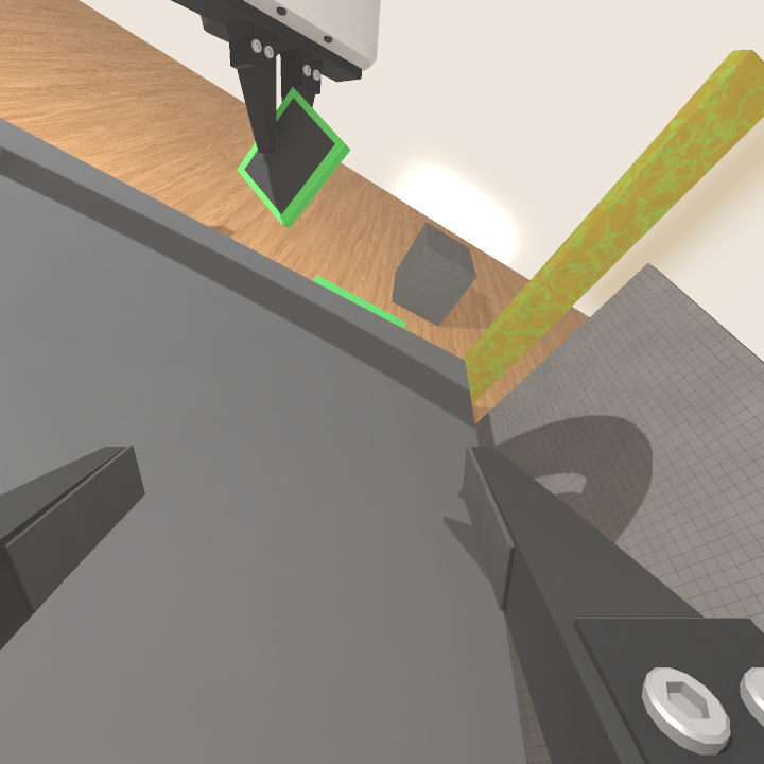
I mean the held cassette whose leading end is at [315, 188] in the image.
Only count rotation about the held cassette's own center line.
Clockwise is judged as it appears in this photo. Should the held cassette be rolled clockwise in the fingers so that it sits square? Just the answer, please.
No

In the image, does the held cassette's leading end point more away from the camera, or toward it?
Toward

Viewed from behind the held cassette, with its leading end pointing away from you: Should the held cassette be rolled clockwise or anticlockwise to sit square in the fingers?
Clockwise

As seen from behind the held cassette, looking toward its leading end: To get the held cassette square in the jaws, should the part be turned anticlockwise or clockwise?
Clockwise

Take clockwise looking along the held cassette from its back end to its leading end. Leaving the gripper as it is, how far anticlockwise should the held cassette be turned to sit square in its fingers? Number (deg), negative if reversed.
-17
